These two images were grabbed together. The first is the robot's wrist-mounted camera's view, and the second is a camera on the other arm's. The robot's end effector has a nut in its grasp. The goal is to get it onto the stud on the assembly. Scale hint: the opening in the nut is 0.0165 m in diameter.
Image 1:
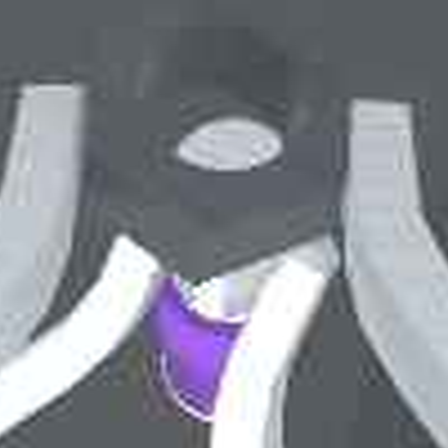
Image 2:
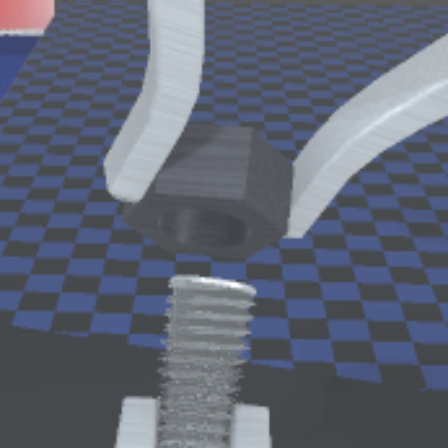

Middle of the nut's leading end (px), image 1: (207, 157)
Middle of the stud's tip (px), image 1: (235, 184)
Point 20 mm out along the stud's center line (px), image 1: (239, 133)
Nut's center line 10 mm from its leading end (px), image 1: (218, 112)
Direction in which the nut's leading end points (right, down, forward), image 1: [-0.10, 0.55, 0.83]
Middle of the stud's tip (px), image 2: (213, 283)
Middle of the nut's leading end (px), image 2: (203, 228)
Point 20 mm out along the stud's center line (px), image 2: (227, 173)
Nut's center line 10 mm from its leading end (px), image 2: (210, 178)
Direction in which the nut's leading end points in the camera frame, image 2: [-0.13, 0.94, -0.33]
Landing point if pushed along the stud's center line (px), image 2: (196, 280)
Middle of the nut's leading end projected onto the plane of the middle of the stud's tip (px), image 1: (207, 180)
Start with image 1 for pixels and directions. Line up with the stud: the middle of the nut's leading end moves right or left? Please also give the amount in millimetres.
Right, 3.1 mm
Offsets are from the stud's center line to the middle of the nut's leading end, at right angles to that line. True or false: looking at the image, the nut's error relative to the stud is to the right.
False
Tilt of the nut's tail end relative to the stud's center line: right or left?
Right
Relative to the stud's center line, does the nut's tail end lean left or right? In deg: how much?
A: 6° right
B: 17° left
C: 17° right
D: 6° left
A
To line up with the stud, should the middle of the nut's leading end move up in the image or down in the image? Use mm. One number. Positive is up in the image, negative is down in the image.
-0.5
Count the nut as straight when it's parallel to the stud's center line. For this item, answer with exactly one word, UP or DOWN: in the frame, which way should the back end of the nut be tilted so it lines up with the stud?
DOWN
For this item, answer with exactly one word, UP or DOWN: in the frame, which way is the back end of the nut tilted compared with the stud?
UP
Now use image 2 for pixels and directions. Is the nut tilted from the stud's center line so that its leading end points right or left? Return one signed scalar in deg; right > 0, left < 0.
0
